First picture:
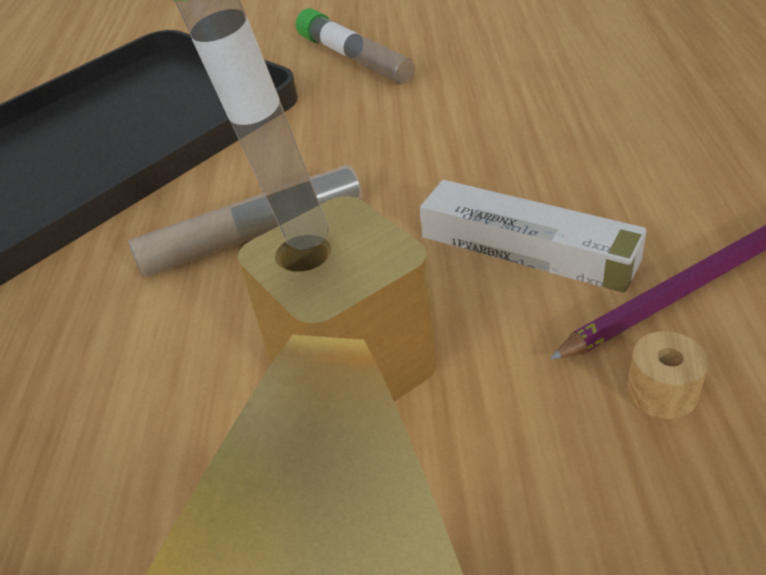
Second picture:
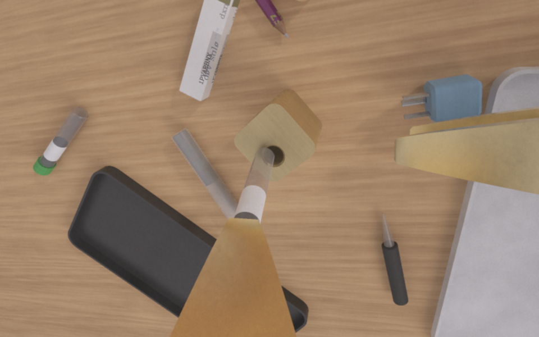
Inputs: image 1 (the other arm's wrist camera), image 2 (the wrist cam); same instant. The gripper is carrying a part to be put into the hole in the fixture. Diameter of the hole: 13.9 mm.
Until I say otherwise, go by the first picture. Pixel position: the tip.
[307, 234]
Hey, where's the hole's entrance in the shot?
[303, 252]
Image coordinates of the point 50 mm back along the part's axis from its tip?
[245, 89]
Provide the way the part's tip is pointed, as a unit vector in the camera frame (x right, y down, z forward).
[0.22, 0.64, 0.73]
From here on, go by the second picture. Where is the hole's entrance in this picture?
[273, 156]
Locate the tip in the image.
[264, 155]
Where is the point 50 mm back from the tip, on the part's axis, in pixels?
[252, 201]
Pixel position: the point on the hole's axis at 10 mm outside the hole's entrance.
[269, 162]
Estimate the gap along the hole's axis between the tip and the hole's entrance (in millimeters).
2.6 mm
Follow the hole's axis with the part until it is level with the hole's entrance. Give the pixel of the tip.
[265, 154]
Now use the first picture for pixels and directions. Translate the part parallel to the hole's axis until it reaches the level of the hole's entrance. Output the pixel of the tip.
[309, 241]
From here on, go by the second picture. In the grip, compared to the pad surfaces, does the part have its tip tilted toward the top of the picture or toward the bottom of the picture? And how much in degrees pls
up, 6 deg
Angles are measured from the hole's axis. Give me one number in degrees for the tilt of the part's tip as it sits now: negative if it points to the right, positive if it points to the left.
+7°
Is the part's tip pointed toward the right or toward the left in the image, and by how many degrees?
Toward the left, 7°
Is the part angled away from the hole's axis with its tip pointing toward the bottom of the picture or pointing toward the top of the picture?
up
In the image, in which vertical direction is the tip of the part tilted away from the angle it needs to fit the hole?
Up
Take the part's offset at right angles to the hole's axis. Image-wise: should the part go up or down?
Down
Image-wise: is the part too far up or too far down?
Too far up
